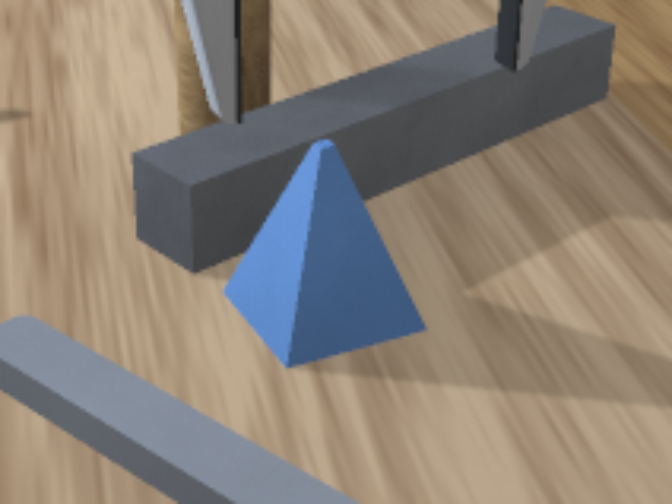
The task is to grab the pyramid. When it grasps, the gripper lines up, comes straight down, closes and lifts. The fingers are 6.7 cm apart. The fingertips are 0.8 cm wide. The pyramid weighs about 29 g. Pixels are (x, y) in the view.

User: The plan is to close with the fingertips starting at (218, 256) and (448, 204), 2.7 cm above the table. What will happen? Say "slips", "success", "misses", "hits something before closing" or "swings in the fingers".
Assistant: success
